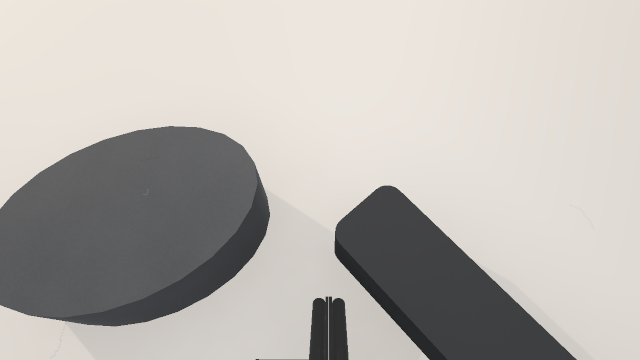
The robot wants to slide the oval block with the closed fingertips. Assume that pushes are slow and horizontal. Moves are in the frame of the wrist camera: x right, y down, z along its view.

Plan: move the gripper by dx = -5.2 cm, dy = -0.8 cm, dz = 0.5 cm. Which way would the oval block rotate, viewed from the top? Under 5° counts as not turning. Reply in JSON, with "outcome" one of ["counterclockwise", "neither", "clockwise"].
{"outcome": "clockwise"}

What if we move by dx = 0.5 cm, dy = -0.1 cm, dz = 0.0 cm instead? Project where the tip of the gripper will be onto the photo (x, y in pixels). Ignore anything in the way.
(346, 325)

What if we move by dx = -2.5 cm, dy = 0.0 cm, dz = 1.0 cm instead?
(252, 317)
